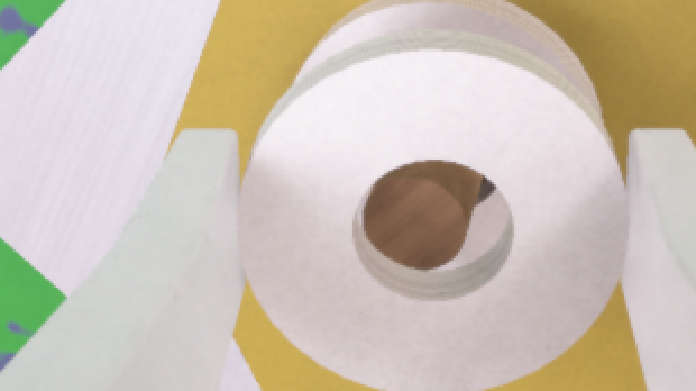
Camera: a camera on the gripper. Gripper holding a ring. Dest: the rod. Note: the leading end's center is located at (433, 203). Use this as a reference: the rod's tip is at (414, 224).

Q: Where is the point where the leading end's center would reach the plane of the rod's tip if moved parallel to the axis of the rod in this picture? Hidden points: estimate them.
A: (440, 182)
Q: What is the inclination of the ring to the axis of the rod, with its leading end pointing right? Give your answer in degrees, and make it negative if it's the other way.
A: -9
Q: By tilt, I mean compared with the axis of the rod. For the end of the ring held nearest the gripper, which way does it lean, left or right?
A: right
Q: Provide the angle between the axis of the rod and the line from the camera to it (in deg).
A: 32°
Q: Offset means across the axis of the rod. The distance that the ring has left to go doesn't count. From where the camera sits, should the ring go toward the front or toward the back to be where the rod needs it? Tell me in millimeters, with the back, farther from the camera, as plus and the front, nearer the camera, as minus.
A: +6.7 mm
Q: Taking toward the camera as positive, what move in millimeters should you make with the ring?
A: -6.7 mm
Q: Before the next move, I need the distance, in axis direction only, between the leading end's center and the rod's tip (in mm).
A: 5.1 mm
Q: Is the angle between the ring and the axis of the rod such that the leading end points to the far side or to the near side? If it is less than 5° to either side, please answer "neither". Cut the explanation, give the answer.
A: neither
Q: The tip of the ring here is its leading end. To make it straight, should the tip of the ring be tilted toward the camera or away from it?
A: The tip should be tilted 3° toward the camera.
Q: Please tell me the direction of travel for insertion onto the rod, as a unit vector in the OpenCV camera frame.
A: [0.17, -0.35, 0.92]
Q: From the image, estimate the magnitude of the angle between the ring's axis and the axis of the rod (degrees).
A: 10°
